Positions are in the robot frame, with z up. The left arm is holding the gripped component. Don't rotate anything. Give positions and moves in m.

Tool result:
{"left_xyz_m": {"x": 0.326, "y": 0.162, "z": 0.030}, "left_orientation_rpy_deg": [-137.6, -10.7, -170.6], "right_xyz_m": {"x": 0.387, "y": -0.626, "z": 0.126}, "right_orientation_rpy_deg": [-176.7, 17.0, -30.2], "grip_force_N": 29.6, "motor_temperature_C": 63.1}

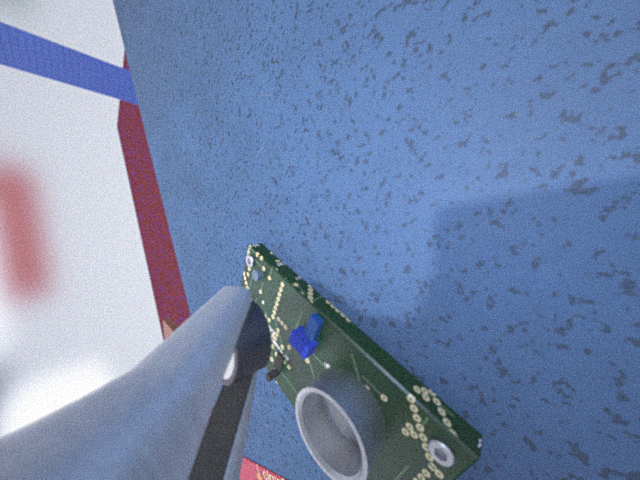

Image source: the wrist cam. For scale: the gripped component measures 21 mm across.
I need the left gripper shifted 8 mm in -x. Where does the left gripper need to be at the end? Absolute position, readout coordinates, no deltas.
{"x": 0.318, "y": 0.162, "z": 0.030}
